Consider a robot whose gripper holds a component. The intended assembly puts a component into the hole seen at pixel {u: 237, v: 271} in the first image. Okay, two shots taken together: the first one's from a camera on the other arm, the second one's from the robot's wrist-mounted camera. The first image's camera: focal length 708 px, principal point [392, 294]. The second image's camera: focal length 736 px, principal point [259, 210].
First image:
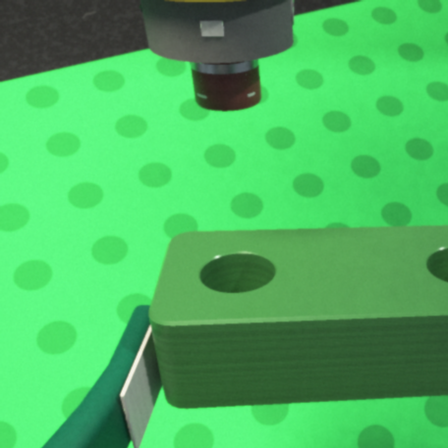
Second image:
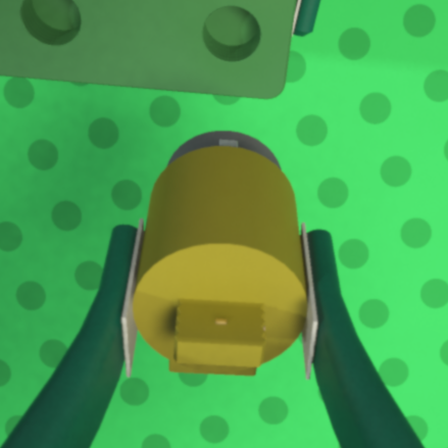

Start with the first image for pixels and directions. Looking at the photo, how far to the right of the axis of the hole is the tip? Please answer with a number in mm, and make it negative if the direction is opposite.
+1.4
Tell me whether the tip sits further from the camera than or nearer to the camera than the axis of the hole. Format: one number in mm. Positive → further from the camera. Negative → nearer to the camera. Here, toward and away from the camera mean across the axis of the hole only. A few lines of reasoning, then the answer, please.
The first image: tip at [229, 101], hole at [237, 271]
The second image: tip at [224, 156], hole at [231, 35]
Let g be the gap along the axis, d the offset away from the first image's camera, and s the offset to the right in the first image
s ≈ 1.4 mm
In the first image it looks 31.4 mm out along the axis: 0.85 g + 0.53 d = 31.4
In the second image it looks 26.1 mm out along the axis: 0.36 g + 0.93 d + 0.08 s = 26.1
Solving: g = 25.7 mm, d = 18.0 mm
Answer: +18.0
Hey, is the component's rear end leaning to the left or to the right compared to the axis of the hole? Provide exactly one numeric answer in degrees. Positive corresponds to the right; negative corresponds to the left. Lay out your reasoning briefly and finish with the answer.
Tip at [229, 101]
10 mm back along its center line: [222, 45]
If it were straight, that would be at [223, 45]
The difference has a component of 1.0 px to the left
At about 5.81 px/mm, that's 1.0 / 5.81 = 0.2 mm
Its rear end leans asin(0.2 / 10) = 1° that way, so its tip points to the right
Answer: -1
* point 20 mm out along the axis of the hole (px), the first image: [227, 171]
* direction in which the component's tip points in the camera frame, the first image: [-0.02, 0.83, 0.55]
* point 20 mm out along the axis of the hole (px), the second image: [229, 69]
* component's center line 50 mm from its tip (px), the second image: [220, 313]
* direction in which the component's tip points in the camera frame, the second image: [-0.02, -0.58, 0.81]
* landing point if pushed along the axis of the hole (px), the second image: [227, 103]
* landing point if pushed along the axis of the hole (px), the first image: [240, 224]
